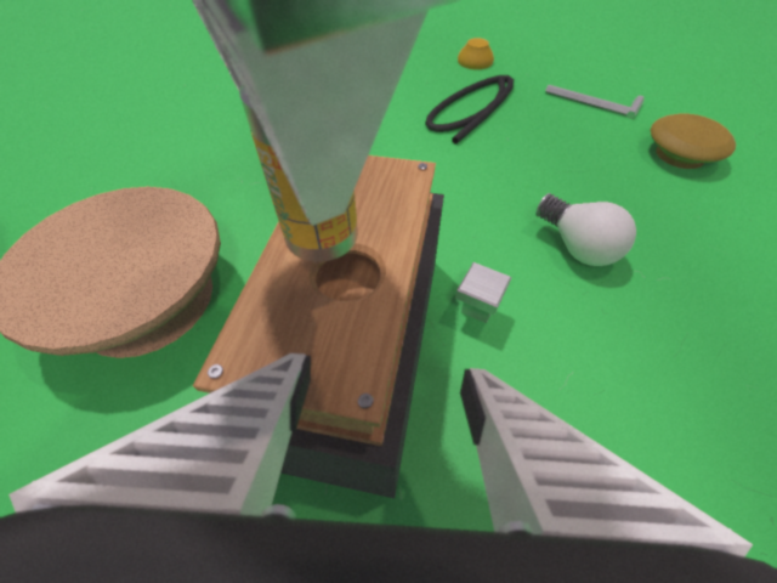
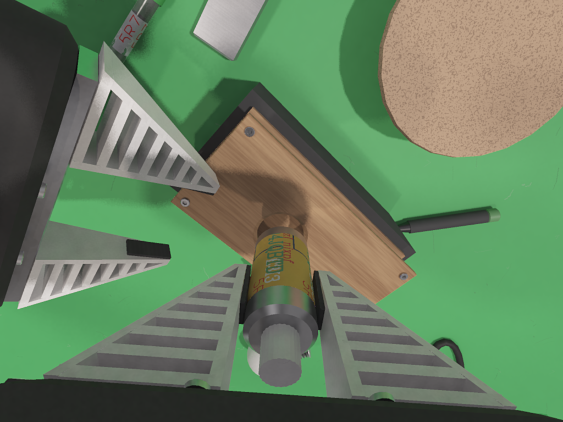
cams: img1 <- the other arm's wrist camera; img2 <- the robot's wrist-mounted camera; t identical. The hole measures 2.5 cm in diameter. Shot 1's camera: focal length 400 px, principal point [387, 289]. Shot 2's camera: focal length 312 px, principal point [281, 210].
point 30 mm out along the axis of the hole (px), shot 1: [338, 210]
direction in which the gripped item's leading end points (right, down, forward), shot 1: [0.01, 0.60, 0.80]
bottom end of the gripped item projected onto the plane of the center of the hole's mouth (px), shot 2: [281, 225]
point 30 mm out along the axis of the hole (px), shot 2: [279, 271]
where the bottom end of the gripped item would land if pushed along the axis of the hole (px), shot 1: [330, 277]

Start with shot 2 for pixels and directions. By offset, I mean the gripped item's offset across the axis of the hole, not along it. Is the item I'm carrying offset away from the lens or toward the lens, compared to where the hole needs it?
It's offset toward the lens.

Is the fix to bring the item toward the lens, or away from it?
Away from the lens, 6.9 mm.
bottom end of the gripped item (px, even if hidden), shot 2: [281, 247]
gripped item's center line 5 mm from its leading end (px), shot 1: [320, 227]
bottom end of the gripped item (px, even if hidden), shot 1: [322, 238]
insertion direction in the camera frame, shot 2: [0.01, -0.44, 0.90]
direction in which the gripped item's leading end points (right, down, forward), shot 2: [0.01, -0.44, 0.90]
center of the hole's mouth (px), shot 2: [280, 236]
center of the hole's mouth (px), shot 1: [347, 271]
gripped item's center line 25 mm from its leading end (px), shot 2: [281, 282]
